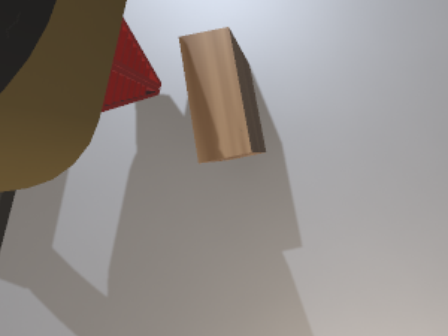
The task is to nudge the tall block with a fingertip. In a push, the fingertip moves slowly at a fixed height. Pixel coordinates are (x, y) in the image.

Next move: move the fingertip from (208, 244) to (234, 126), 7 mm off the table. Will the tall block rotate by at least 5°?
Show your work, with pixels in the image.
In the image, it goes mostly up.
The center of mass is at (229, 103). Projected to the push's height, it's at (237, 109).
The push's line passes through the center of mass.
Pushing up, through the center of mass, slides it with almost no turn.
Answer: No
